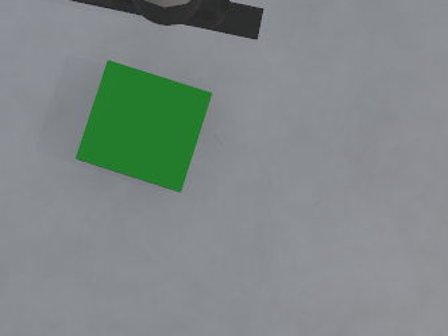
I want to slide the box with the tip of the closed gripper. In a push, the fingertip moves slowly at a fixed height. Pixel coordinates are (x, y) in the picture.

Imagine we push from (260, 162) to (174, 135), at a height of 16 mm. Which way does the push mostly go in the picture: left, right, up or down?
left

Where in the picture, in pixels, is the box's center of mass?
(144, 127)

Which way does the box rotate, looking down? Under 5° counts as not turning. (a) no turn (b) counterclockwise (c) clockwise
a
